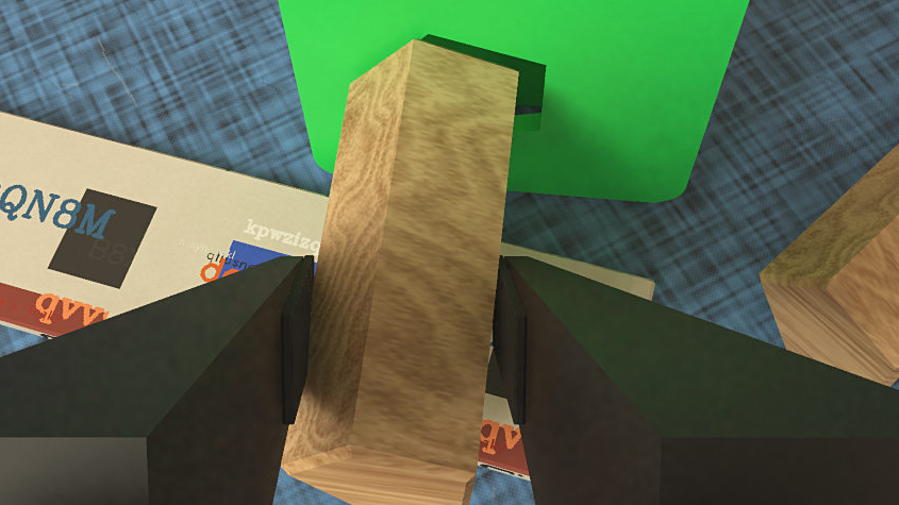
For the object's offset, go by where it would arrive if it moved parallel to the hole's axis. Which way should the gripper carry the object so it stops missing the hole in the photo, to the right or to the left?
It should carry it to the right.

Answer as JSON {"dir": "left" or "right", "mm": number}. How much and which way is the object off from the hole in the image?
{"dir": "left", "mm": 4}

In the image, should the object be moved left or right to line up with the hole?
Right

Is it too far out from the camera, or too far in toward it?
Too far in toward the camera, 1 mm.

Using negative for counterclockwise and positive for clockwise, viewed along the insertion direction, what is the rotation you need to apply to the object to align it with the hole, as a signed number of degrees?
-3°

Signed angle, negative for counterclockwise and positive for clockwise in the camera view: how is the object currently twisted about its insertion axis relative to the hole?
3°

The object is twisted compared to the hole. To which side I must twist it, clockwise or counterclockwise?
Counterclockwise
